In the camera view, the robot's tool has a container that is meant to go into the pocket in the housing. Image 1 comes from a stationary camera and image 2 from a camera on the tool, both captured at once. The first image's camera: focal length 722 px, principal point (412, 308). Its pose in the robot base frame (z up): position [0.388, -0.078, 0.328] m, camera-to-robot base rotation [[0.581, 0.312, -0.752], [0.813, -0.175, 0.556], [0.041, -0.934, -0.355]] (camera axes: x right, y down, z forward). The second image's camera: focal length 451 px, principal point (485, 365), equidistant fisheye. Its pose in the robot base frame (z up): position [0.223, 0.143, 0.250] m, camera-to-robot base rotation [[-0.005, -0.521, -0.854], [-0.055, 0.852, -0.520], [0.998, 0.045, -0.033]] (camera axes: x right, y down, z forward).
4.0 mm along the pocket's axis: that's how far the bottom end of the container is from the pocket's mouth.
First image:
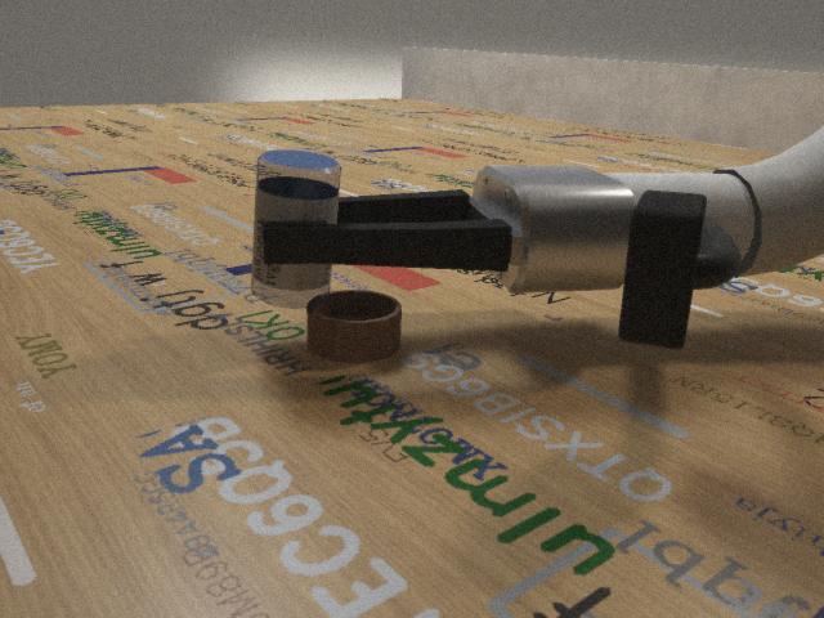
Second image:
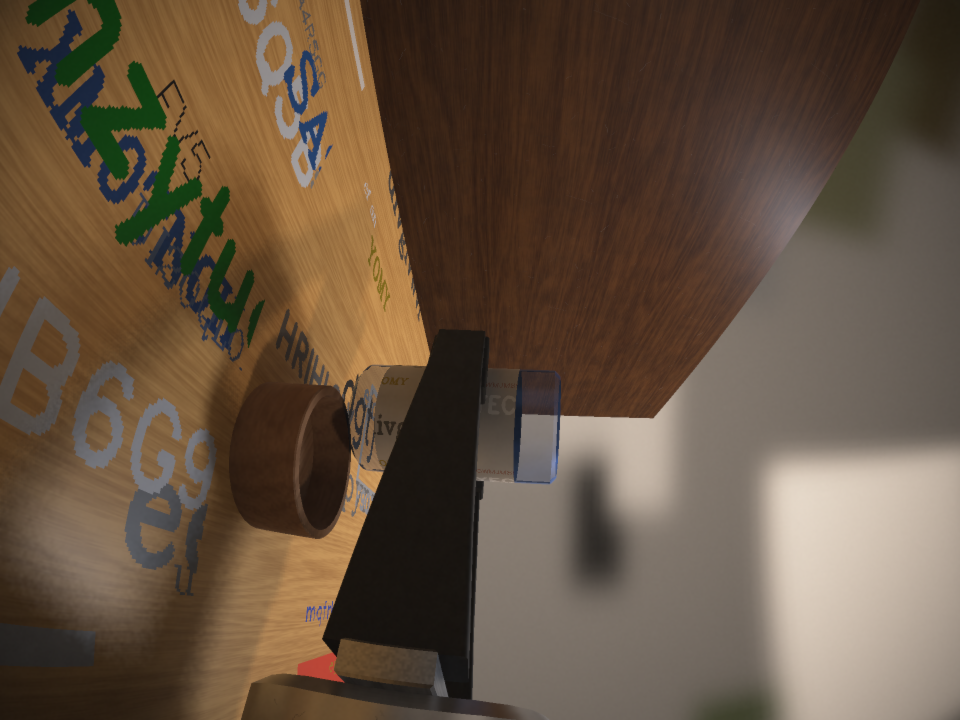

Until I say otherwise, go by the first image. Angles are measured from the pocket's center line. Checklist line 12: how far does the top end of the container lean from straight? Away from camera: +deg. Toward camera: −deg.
-3.7°
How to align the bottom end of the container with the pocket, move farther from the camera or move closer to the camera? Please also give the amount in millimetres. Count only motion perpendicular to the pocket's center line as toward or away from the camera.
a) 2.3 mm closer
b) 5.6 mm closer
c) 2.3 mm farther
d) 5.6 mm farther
b
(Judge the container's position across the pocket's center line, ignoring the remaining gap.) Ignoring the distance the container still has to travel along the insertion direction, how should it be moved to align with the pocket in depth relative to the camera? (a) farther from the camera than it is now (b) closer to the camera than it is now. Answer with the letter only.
b
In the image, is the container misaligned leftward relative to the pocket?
Yes
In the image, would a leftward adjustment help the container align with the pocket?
No
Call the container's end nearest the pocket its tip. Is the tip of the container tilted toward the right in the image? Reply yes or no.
no
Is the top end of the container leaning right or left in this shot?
Right.
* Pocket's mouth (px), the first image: (354, 305)
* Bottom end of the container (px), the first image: (290, 294)
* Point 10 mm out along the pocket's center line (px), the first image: (354, 286)
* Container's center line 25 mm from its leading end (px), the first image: (293, 247)
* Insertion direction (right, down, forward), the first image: [-0.04, 0.93, 0.36]
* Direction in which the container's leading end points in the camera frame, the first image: [-0.13, 0.91, 0.40]
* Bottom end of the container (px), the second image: (368, 417)
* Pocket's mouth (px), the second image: (327, 462)
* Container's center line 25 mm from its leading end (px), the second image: (432, 421)
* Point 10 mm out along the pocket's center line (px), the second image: (357, 465)
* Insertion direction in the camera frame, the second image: [-1.00, -0.04, 0.03]
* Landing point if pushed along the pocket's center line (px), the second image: (357, 416)
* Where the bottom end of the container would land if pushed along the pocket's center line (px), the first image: (290, 301)
